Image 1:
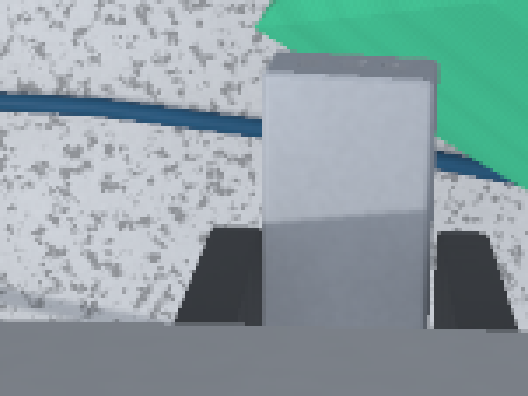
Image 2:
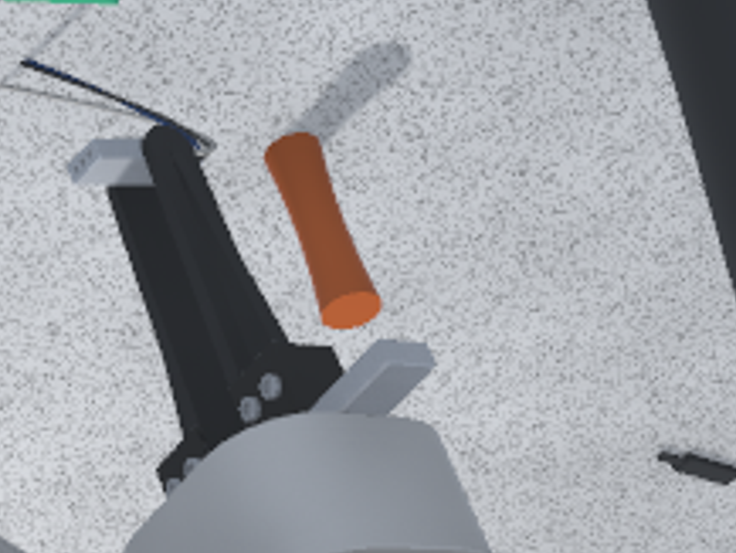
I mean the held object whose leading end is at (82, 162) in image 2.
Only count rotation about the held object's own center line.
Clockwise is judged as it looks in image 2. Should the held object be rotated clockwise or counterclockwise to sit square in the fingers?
counterclockwise
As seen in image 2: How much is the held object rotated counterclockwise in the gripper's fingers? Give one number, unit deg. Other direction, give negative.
-5.7
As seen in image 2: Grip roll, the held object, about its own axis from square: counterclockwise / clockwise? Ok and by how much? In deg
clockwise, 5.7°
